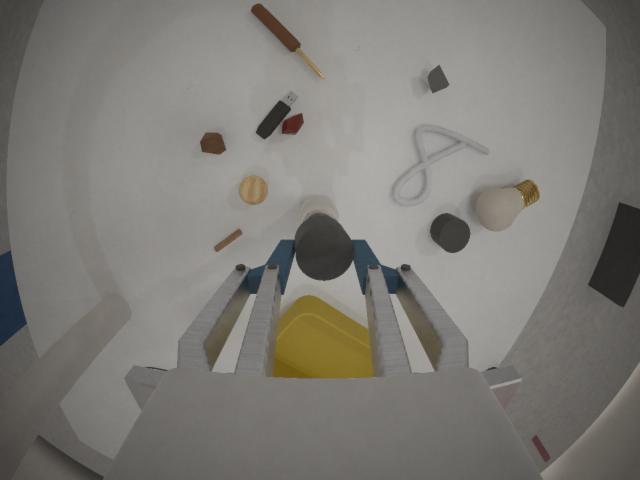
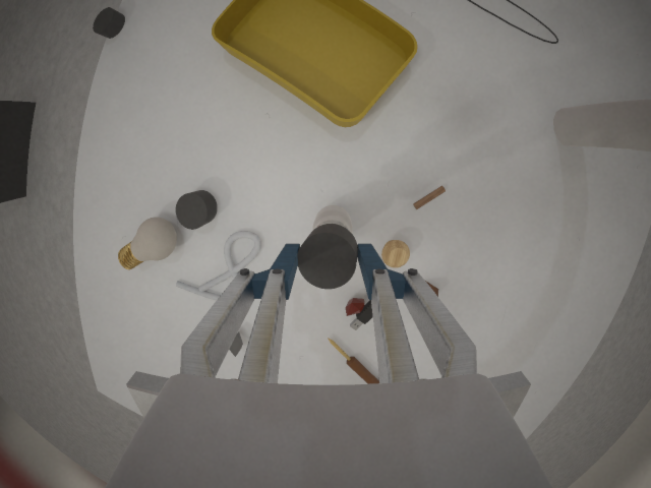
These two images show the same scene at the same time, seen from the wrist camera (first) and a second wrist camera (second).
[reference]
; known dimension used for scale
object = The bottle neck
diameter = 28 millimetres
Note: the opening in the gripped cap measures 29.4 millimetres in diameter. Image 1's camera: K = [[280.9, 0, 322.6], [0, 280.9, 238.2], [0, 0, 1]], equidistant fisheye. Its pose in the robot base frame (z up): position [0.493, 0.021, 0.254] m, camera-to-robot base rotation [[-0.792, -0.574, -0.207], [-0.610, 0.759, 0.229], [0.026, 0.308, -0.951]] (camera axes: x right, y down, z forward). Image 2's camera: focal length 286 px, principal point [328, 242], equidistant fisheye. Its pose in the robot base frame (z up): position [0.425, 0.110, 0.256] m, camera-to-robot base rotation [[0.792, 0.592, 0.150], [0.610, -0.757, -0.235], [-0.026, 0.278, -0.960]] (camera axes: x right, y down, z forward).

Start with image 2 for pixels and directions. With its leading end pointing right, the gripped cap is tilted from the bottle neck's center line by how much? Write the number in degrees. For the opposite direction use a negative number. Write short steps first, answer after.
Leading end at [331, 249]
20 mm back along its center line: [327, 259]
If it were straight, that would be at [330, 259]
The difference has a component of 3.5 px left
At about 1.75 px/mm, that's 3.5 / 1.75 = 2.0 mm
Its rear end leans asin(2.0 / 20) = 6° that way, so its leading end points right
So: +6
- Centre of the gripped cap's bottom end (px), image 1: [320, 240]
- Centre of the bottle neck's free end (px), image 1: [319, 227]
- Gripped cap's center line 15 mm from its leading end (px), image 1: [323, 248]
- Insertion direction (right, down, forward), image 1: [-0.03, -0.31, 0.95]
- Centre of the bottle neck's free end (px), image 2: [332, 238]
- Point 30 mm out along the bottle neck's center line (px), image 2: [331, 251]
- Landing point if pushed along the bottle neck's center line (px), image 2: [332, 237]
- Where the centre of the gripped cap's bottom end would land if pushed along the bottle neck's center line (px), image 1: [319, 228]
